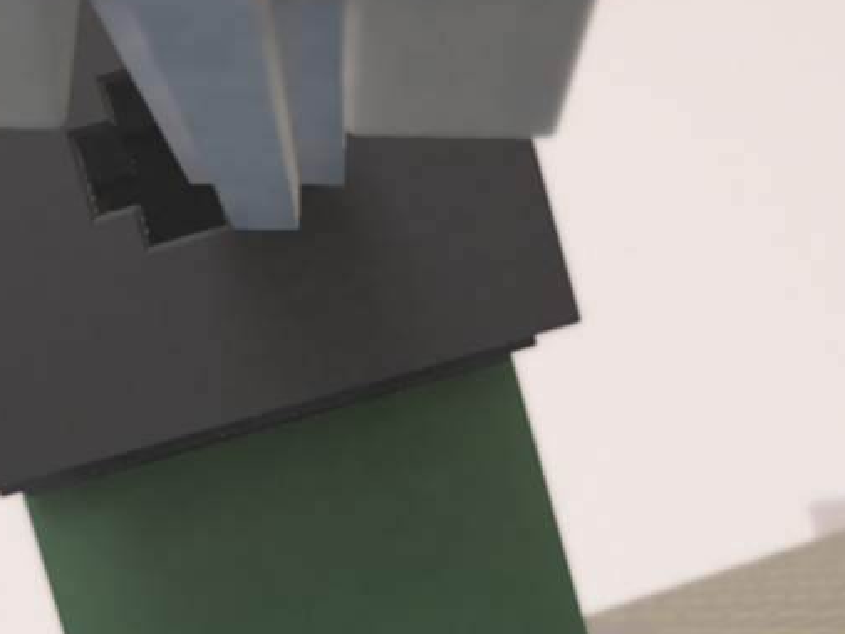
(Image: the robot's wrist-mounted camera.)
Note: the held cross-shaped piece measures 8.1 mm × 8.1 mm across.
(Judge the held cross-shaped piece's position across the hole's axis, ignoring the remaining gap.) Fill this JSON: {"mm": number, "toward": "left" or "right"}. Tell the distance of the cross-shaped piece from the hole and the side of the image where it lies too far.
{"mm": 5.5, "toward": "right"}
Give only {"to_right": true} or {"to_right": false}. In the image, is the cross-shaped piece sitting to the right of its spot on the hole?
{"to_right": true}
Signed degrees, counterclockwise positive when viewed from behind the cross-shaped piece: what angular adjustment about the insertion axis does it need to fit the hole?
+16.9
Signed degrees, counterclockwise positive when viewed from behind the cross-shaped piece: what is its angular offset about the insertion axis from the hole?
-16.9
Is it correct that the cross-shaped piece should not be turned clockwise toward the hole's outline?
Yes
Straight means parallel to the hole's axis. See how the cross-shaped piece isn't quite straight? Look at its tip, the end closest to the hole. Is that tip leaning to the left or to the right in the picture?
Right
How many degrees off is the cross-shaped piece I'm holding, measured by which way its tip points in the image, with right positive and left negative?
2.7°
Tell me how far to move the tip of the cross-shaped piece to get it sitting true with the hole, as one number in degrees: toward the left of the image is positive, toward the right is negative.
2.7°
